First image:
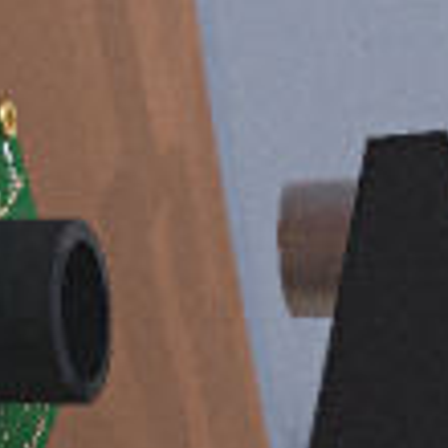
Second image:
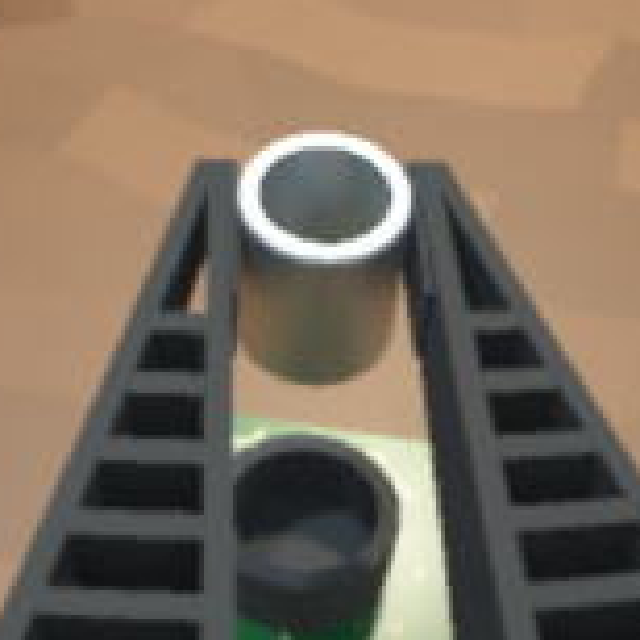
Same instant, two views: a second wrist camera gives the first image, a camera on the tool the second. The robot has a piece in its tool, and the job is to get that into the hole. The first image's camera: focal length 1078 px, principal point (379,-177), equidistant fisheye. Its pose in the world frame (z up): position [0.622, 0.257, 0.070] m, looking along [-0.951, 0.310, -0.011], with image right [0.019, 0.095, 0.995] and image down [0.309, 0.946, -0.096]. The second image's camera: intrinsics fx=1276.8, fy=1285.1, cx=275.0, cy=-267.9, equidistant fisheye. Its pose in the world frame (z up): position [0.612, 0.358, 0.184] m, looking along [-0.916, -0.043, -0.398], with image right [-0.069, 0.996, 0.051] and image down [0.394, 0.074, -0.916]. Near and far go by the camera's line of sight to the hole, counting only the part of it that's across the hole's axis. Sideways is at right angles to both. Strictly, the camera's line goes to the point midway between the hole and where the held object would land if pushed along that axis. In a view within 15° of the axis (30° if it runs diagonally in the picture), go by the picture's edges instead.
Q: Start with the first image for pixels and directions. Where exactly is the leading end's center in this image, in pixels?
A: (292,249)
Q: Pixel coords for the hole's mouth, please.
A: (85,311)
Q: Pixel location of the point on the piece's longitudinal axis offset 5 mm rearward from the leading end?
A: (325,248)
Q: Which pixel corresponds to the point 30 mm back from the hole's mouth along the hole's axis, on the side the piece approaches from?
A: (288,306)
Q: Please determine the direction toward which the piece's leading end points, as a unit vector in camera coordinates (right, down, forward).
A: [-0.99, 0.09, 0.08]
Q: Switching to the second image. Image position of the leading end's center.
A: (314,322)
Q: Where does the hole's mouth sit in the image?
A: (304,507)
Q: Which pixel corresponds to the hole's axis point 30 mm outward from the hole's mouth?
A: (320,387)
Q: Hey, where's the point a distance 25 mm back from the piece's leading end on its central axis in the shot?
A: (324,200)
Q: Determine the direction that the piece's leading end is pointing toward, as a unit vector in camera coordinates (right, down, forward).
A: [-0.03, 0.89, 0.46]
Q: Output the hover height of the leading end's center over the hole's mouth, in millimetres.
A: 30 mm
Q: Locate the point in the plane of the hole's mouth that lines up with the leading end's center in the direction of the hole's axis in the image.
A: (299,446)
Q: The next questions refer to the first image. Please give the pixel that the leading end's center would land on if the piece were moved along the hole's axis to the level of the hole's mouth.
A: (98,256)
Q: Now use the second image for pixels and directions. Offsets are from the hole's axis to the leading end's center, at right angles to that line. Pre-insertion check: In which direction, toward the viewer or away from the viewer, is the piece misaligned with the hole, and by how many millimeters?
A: Away from the viewer, 11 mm
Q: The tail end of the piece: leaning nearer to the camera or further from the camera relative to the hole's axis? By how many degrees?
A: nearer, 4°
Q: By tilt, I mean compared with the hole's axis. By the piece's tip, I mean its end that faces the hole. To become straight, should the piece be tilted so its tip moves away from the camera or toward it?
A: It should be tilted so its tip moves toward the camera.
